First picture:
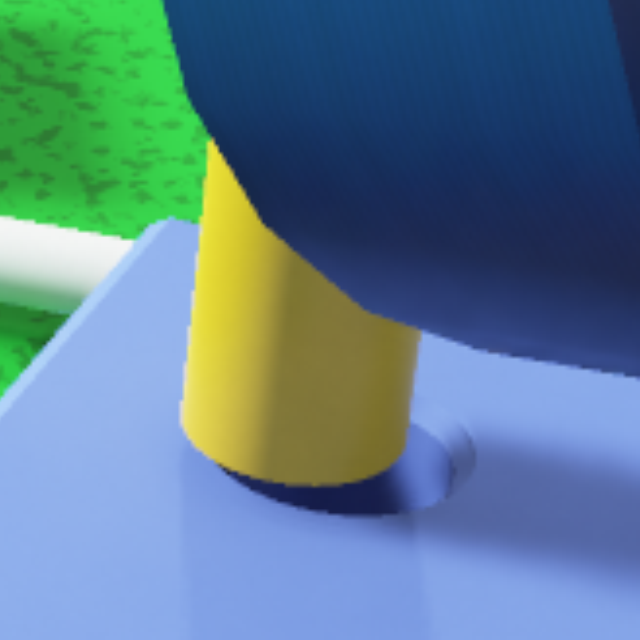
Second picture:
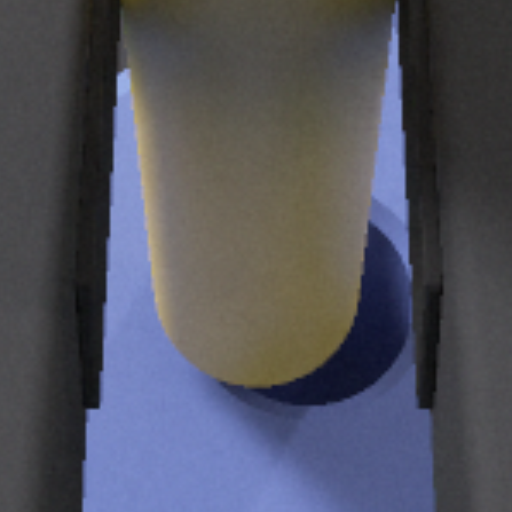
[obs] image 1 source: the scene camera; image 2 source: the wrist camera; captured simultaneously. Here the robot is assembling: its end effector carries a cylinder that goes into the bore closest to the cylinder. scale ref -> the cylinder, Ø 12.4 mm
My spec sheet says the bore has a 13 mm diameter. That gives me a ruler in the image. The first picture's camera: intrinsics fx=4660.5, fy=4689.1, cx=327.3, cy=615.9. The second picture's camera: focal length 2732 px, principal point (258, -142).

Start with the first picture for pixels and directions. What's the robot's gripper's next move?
Move the cylinder 3 mm right and 2 mm farther from the camera. Then push it straight in.
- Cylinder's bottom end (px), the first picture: (294, 425)
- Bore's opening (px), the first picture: (339, 443)
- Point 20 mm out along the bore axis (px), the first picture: (380, 115)
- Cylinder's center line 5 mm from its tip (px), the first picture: (304, 345)
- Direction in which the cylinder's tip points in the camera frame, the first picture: [-0.11, 0.84, 0.54]
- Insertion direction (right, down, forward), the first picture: [-0.10, 0.84, 0.54]
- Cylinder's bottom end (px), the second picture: (256, 285)
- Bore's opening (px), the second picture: (307, 296)
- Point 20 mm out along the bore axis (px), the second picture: (314, 191)
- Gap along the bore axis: 2 mm
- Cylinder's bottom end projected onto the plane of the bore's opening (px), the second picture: (256, 293)
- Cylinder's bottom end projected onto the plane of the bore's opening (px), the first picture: (291, 453)
